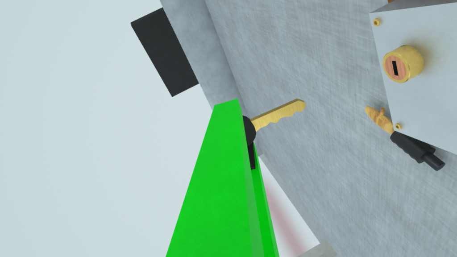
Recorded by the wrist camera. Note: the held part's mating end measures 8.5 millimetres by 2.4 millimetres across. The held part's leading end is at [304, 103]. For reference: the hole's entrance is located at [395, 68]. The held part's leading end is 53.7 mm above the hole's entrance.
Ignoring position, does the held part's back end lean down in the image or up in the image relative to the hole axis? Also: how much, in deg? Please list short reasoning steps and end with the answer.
Tip at [304, 103]
30 mm back along its center line: [254, 125]
If it were straight, that would be at [256, 128]
The difference has a component of 4.0 px up in the image
At about 1.83 px/mm, that's 4.0 / 1.83 = 2.2 mm
Its back end leans asin(2.2 / 30) = 4° that way, so its tip points down in the image
So: 4 deg up
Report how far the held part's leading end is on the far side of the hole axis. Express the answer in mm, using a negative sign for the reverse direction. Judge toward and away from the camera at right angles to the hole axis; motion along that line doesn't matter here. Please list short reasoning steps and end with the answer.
Tip at [304, 103], hole at [395, 68]
Gap along the axis ≈ 53.7 mm
Pushed straight in, it lands at [387, 59]
Its miss has a component of 2.4 px away from the camera
Scale that way ≈ 1.27 px/mm
Offset = 2.4 / 1.27 = 1.9 mm
So: 1.9
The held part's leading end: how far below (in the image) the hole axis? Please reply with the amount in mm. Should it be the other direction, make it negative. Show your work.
Tip at [304, 103], hole at [395, 68]
Gap along the axis ≈ 53.7 mm
Pushed straight in, it lands at [387, 59]
Its miss has a component of 10.9 px up in the image
Scale that way ≈ 1.8 px/mm
Offset = 10.9 / 1.8 = 6.1 mm
So: -6.1
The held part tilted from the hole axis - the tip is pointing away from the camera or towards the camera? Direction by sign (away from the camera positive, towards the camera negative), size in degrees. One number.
-8
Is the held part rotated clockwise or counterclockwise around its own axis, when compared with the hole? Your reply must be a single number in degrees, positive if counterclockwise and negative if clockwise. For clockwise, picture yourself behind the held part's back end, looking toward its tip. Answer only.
-13
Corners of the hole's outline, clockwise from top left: [391, 60], [395, 60], [398, 75], [394, 75]
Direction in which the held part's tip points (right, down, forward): [0.91, -0.40, -0.07]
